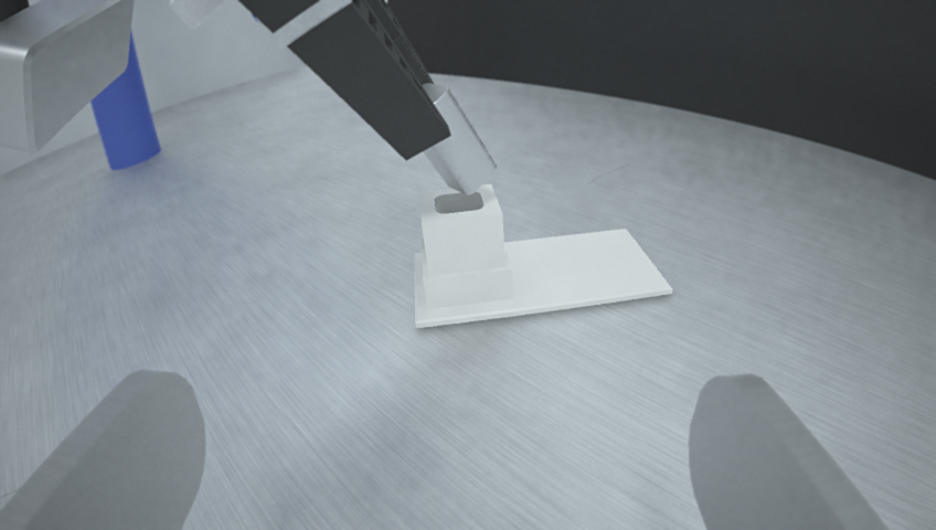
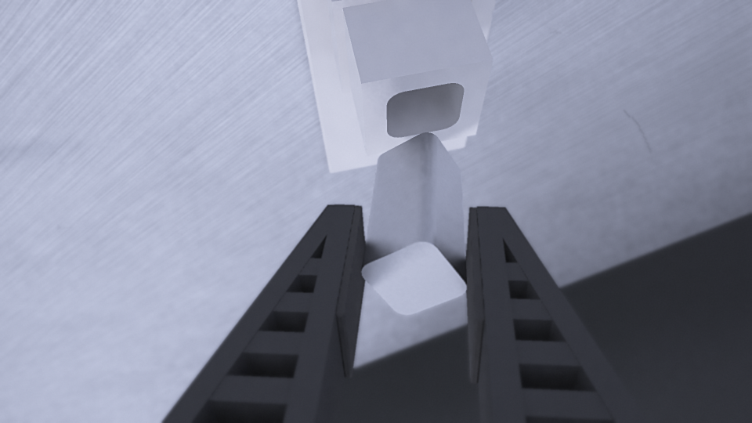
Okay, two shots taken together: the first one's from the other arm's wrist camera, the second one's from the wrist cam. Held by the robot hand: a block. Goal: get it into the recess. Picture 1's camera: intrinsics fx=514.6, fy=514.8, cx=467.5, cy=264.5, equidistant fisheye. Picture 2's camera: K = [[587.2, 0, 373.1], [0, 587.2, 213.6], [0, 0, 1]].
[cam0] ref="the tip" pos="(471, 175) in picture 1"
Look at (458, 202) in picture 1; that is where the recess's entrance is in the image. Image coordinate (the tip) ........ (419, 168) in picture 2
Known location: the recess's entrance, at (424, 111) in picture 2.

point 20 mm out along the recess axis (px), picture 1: (453, 144)
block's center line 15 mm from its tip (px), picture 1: (449, 142)
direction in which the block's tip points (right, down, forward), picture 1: [0.46, 0.57, 0.69]
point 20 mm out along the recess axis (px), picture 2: (449, 195)
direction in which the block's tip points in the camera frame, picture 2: [0.09, -0.64, 0.77]
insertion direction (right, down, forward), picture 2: [-0.20, -0.88, 0.43]
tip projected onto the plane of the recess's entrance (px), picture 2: (408, 128)
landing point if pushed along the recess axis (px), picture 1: (474, 204)
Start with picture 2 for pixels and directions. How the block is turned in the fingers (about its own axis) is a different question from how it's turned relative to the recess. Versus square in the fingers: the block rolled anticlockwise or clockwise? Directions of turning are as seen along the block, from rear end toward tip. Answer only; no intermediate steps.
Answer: anticlockwise
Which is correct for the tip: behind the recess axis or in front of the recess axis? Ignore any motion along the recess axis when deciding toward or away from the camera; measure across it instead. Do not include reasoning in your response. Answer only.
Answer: behind
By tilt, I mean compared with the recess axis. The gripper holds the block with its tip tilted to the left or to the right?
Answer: The tip is tilted to the right.
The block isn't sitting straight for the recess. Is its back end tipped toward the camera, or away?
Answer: Toward
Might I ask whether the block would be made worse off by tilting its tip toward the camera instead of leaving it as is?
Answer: No
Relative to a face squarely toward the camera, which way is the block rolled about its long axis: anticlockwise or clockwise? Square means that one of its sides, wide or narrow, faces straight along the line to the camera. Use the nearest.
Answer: anticlockwise
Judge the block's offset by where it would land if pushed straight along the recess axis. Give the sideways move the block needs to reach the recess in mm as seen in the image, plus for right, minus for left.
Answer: +4.2 mm
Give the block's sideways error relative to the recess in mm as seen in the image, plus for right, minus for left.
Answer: -4.2 mm
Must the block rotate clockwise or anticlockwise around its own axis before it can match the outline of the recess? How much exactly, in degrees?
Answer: clockwise, 32°
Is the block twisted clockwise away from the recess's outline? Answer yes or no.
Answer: No
